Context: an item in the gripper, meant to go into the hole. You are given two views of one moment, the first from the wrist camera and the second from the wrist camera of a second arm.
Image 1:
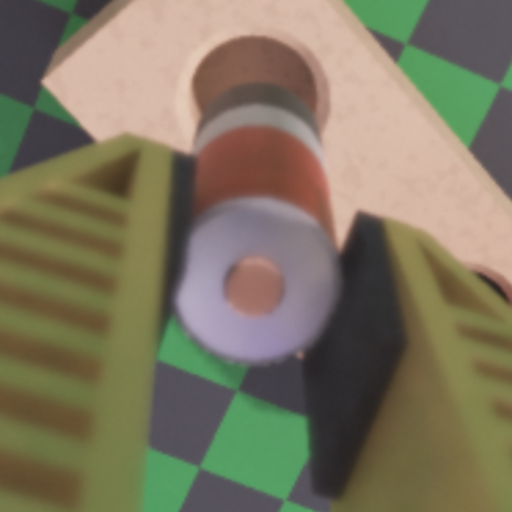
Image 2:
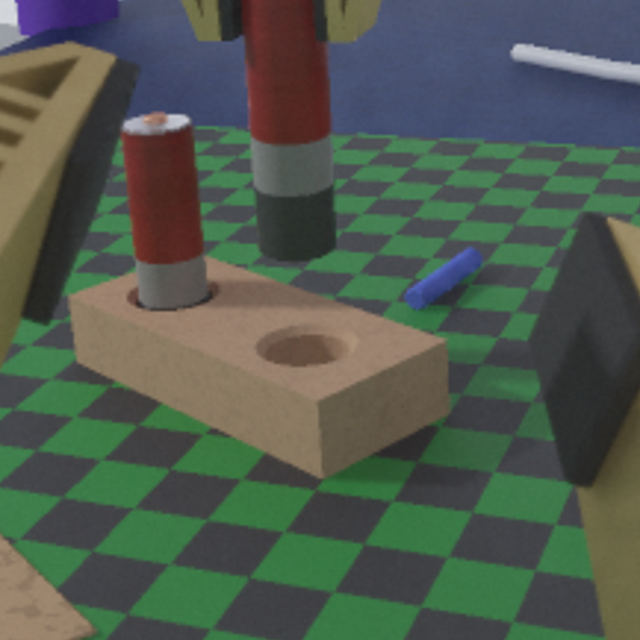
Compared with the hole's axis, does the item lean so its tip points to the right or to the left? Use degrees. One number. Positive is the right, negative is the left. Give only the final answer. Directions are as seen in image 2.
-1
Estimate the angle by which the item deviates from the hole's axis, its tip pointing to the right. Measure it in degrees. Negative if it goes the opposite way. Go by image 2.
-1
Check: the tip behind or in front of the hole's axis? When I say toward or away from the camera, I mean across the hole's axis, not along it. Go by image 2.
in front
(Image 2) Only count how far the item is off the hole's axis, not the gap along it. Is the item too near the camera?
Yes
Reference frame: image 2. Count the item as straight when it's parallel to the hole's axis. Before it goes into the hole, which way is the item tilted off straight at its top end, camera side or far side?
Camera side
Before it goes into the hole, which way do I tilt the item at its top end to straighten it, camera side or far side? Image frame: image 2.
Far side
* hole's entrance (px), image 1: (253, 102)
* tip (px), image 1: (257, 144)
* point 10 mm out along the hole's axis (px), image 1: (253, 125)
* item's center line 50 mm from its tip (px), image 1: (253, 284)
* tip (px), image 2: (297, 246)
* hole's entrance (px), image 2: (306, 344)
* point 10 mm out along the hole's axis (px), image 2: (303, 295)
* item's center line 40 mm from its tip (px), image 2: (285, 34)
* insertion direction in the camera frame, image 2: [0.06, 0.94, 0.34]
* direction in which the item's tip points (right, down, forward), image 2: [0.04, 0.91, 0.42]
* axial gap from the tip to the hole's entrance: 0.0200 m
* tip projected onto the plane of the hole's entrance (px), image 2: (304, 346)
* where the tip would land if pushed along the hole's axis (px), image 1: (256, 95)
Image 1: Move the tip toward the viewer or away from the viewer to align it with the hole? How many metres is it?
away, 0.0009 m
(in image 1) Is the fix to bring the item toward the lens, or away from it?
Away from the lens, 0.9 mm.
